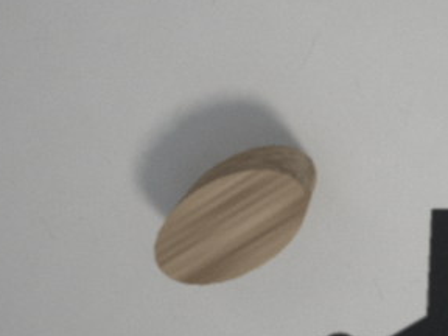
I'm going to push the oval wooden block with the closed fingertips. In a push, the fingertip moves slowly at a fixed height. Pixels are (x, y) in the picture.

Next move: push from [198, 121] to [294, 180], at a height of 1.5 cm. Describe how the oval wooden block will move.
It slides, and turns clockwise by about 30° (seen from above).
